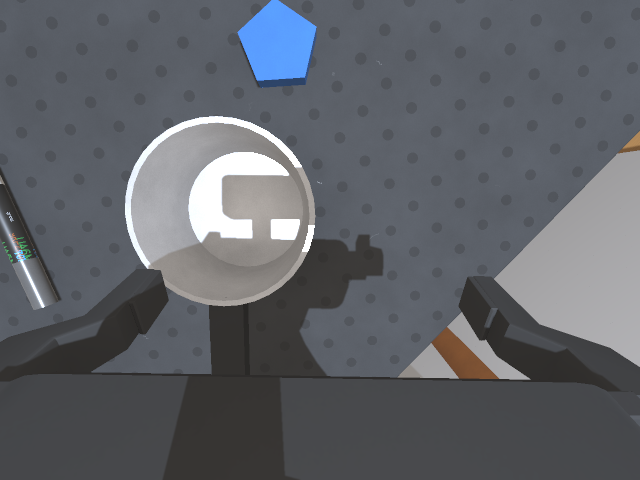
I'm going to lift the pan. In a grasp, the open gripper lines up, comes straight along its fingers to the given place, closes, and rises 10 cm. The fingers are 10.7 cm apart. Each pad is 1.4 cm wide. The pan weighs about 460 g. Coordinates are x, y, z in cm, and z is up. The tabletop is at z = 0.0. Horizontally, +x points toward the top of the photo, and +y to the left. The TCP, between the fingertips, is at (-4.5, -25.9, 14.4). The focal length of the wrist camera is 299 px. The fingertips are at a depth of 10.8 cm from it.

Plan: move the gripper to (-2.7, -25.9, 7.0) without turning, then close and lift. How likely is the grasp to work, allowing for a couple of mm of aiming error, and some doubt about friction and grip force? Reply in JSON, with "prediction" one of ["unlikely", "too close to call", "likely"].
{"prediction": "unlikely"}
